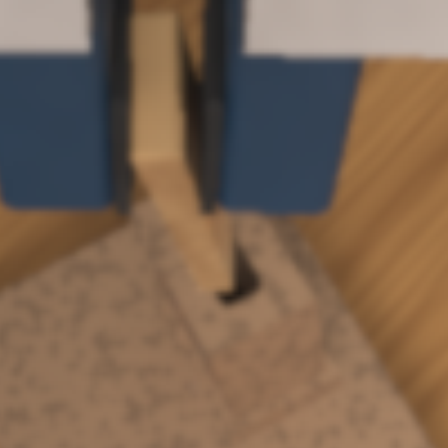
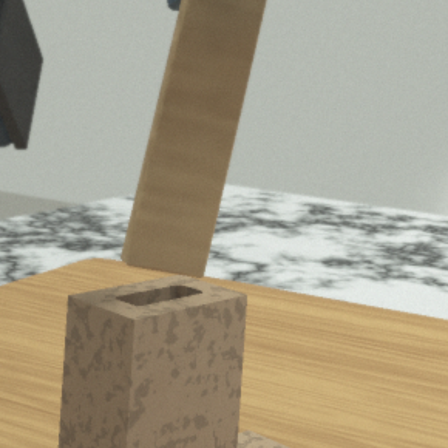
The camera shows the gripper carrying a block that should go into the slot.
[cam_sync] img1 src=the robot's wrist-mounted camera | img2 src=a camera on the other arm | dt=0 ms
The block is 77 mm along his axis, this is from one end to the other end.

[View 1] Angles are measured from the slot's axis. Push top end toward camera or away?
away

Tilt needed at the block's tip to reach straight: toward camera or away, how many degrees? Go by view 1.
Toward, 10.9°

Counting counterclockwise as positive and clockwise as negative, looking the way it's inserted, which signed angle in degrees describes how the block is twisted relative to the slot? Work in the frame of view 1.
-27.3°

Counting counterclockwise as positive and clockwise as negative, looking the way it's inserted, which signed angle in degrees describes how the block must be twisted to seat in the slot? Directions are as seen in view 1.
27.3°
